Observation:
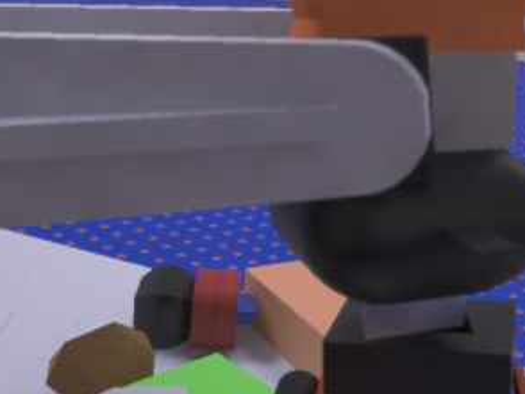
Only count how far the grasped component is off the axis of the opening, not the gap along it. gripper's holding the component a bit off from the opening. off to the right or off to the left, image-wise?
to the left
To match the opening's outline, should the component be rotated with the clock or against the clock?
with
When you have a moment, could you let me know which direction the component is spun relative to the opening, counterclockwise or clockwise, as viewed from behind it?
Counterclockwise
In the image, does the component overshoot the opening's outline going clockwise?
No.
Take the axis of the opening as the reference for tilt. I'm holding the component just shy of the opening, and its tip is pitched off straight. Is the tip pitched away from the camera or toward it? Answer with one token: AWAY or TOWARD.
TOWARD
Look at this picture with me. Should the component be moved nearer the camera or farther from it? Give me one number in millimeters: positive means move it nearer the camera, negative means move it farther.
-4 mm
